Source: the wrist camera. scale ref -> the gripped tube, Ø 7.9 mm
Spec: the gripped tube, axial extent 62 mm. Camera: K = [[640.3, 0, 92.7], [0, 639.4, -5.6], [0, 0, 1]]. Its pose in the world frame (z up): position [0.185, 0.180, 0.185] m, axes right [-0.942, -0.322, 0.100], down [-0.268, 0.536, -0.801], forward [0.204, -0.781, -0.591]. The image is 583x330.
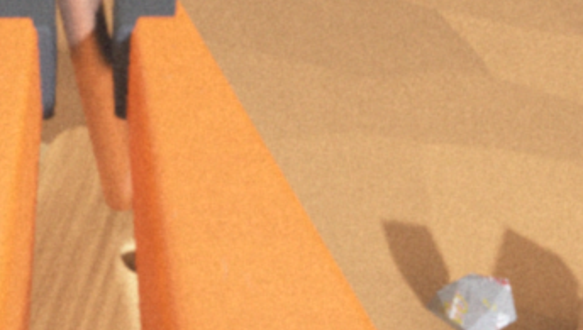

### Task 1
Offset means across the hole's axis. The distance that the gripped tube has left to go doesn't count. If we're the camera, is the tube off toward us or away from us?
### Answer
away from us
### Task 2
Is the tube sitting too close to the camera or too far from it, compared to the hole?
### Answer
Too far
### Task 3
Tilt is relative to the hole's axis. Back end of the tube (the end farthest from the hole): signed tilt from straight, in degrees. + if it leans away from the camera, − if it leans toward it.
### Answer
-3.7°
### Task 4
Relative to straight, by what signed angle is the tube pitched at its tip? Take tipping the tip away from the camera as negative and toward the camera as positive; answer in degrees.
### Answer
-3.7°
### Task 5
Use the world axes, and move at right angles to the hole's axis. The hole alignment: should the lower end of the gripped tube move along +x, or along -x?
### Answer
-x
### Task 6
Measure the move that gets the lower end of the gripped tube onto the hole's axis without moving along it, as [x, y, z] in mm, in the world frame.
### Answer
[-7.6, 7.5, 0.0]
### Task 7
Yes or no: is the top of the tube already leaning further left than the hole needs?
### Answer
yes
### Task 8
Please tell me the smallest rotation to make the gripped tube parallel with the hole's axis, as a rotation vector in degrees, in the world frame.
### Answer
[5, -14, 0]
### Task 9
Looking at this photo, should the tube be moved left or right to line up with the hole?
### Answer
It should be moved right.
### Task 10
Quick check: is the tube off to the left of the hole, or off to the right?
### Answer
It's off to the left.
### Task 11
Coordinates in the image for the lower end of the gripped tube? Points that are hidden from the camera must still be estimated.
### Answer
[122, 196]
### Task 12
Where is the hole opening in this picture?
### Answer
[141, 255]
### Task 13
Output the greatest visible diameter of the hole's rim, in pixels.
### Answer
43
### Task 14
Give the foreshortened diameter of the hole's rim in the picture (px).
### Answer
37
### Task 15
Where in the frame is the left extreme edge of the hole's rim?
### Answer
[120, 249]
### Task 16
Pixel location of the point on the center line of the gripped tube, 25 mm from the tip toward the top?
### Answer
[105, 119]
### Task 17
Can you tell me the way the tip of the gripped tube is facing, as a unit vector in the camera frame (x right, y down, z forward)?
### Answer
[0.16, 0.79, 0.59]
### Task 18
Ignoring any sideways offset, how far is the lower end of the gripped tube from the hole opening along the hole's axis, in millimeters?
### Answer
7.3 mm
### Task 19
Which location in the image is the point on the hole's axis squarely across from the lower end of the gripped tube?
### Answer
[146, 236]
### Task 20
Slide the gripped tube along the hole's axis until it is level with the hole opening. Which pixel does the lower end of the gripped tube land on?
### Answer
[118, 216]
